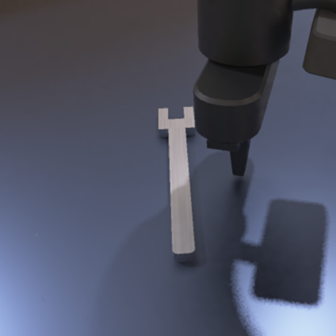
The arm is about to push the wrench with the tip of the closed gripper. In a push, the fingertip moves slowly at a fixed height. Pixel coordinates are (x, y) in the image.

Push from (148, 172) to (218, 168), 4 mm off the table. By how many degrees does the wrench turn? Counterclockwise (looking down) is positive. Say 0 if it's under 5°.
28
